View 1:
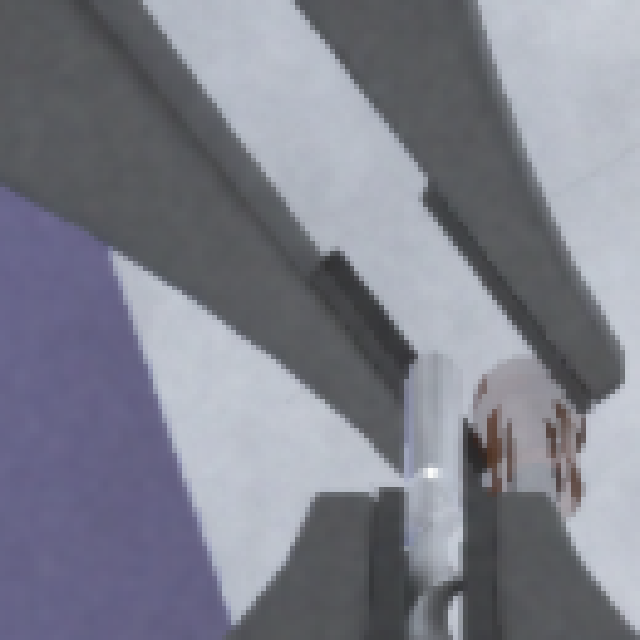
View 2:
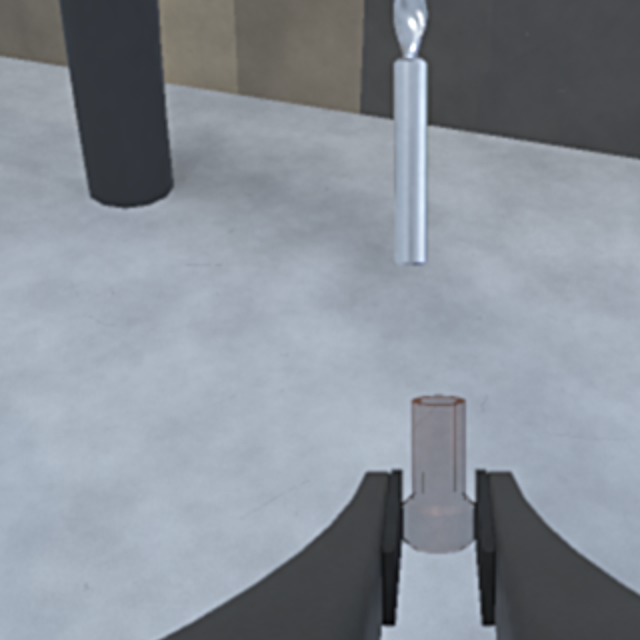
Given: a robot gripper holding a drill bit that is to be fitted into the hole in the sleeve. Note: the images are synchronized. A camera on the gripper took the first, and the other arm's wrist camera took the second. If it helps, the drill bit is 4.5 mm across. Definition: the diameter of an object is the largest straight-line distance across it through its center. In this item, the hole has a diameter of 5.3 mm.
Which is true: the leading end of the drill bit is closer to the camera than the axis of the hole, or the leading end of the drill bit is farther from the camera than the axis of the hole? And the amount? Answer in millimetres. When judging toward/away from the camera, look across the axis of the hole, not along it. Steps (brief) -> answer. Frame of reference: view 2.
View 2: leading end at [411, 264], hole at [438, 400]
View 1: leading end at [433, 376], hole at [536, 490]
Let g be the gap along the axis, d the offset away from view 2's camera, and s the offset to the right in view 2
s ≈ -4.1 mm
In view 2 it looks 18.6 mm out along the axis: 0.98 g + 0.19 d = 18.6
In view 1 it looks -10.5 mm out along the axis: 0.37 g + 0.8 d + 0.48 s = -10.5
Solving: g = 23.1 mm, d = -21.4 mm
Answer: 21.4 mm closer
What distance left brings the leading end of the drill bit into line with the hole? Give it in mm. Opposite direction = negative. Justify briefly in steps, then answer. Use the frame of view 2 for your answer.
Leading end at [411, 264], hole at [438, 400]
Gap along the axis ≈ 23.3 mm
Pushed straight in, it lands at [411, 430]
Its miss has a component of 27.1 px left
Scale that way ≈ 6.59 px/mm
Offset = 27.1 / 6.59 = 4.1 mm
Answer: -4.1
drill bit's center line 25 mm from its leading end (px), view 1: [433, 486]
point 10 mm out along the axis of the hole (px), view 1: [540, 531]
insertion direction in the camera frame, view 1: [0.00, -0.24, 0.97]
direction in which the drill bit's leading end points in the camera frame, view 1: [0.00, -0.24, 0.97]
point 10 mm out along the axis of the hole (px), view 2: [438, 339]
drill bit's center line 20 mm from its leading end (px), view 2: [410, 117]
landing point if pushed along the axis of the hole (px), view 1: [434, 296]
